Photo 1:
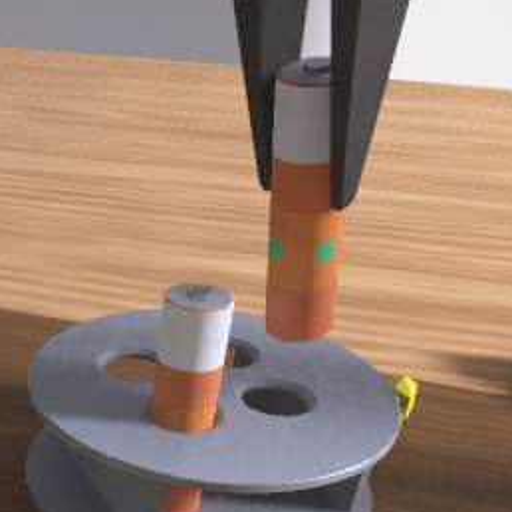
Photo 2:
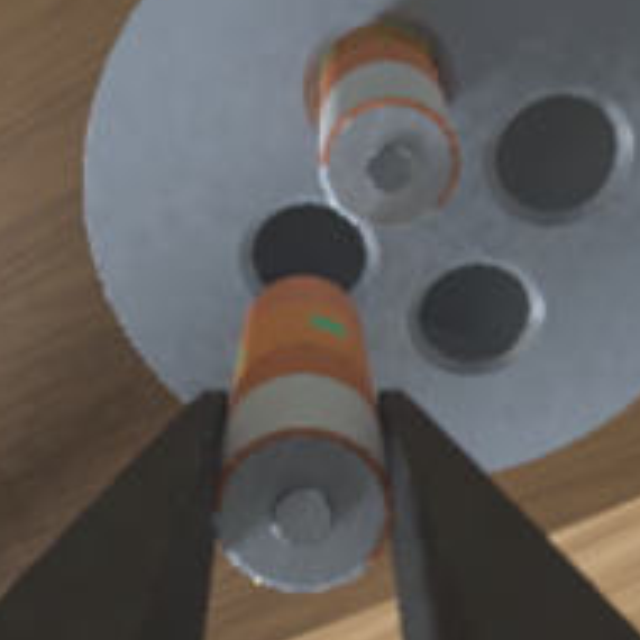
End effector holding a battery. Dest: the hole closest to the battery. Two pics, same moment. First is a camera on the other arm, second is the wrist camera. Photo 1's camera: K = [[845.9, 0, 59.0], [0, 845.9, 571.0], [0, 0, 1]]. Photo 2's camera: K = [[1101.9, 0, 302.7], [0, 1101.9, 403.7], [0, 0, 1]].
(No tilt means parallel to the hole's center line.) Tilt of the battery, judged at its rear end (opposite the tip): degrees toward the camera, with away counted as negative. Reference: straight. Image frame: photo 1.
10.5°

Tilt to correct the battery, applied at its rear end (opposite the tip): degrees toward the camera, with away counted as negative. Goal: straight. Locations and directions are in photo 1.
-10.5°

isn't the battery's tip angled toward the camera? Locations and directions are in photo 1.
no

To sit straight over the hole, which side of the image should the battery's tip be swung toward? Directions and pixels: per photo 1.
Left

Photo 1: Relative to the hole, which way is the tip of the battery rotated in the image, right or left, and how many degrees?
Right, 7.4 degrees

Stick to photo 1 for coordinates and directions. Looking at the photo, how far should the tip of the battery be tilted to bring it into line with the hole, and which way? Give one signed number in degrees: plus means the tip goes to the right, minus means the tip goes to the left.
-7.4°

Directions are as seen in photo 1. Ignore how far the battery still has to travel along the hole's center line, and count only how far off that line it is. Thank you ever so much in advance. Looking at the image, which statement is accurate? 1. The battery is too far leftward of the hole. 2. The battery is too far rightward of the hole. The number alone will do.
2

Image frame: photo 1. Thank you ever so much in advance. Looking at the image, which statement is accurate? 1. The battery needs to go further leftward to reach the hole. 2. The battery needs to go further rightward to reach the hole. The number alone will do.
1

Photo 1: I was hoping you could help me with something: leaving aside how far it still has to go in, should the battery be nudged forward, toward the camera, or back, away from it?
forward

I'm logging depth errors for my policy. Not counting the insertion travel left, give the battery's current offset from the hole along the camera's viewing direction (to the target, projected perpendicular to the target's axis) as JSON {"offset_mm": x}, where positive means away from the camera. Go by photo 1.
{"offset_mm": 1.5}
